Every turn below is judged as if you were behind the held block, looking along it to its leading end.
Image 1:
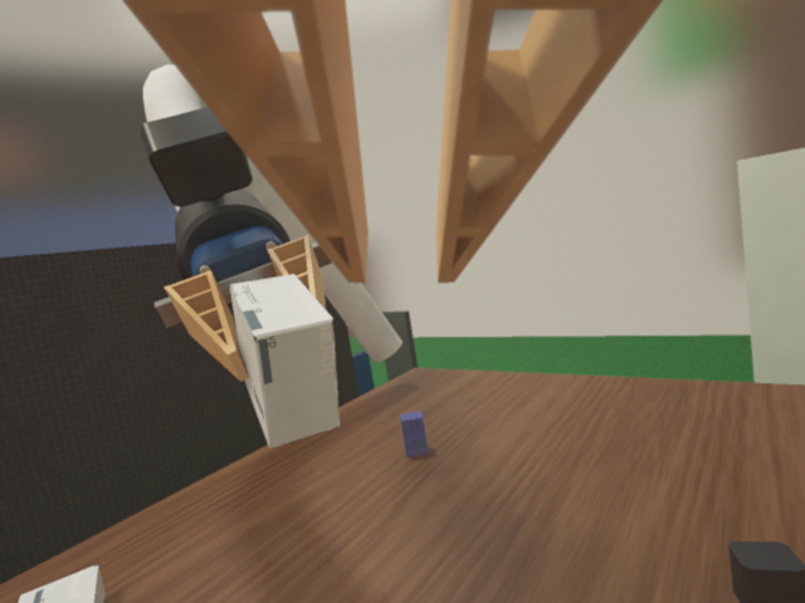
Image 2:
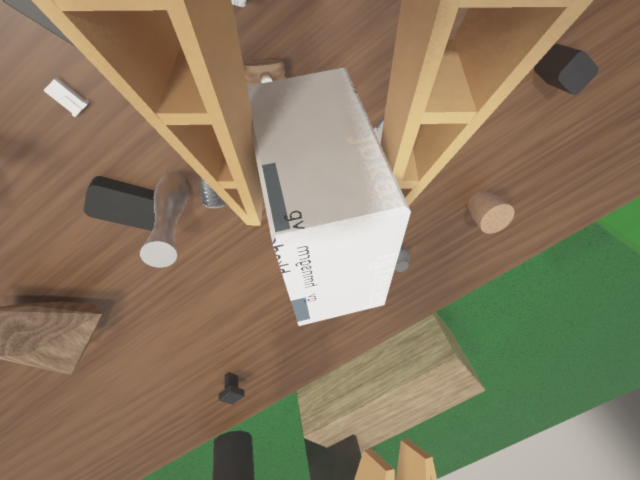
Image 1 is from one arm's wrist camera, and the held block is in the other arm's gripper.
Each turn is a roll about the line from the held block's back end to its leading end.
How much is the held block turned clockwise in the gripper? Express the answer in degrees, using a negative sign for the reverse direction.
-14

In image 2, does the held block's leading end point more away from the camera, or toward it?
Away

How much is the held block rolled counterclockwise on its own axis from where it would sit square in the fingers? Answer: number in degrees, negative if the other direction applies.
14
